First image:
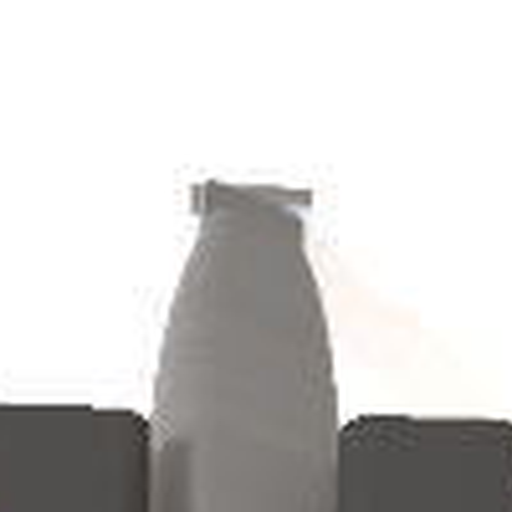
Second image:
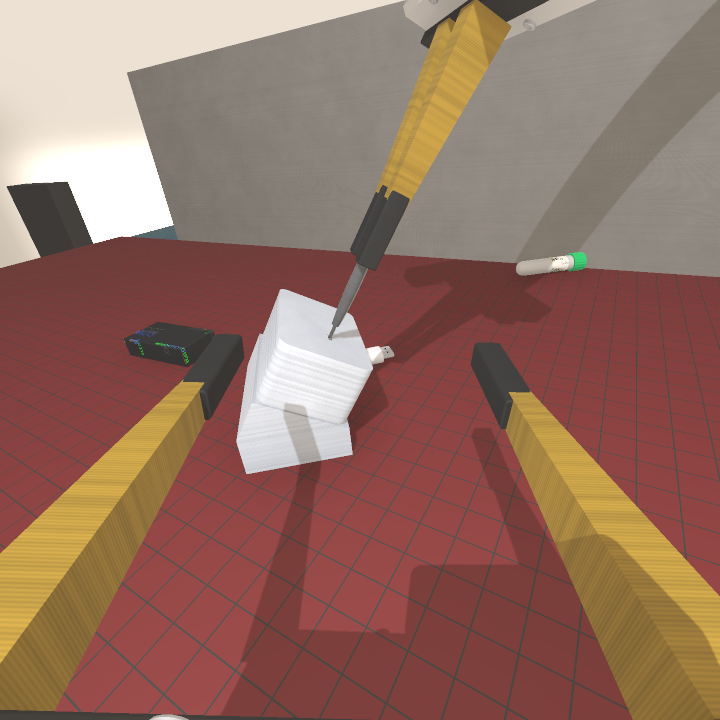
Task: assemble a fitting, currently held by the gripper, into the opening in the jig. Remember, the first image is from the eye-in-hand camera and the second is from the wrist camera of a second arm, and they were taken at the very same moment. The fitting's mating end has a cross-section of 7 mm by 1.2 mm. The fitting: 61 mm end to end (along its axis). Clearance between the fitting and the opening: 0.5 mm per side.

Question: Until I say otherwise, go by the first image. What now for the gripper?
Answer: Roll the fitting 22° anticlockwise, as seen from its tail end. Then push it straight in.

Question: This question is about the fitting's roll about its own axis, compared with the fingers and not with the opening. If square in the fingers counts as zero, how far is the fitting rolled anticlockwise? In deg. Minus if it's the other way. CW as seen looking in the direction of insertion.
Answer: -22
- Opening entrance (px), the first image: (252, 204)
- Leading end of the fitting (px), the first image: (252, 202)
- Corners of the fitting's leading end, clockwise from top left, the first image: (214, 178), (296, 213), (289, 226), (207, 191)
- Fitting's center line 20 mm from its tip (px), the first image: (248, 322)
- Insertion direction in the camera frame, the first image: [0.01, -0.47, 0.88]
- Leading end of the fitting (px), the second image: (330, 336)
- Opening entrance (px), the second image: (330, 337)
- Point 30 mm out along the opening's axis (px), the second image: (351, 289)
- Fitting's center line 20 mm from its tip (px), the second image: (344, 305)
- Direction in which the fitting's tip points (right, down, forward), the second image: [-0.42, 0.83, 0.38]
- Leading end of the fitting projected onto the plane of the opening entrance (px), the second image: (330, 337)
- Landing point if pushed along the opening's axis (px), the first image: (252, 201)
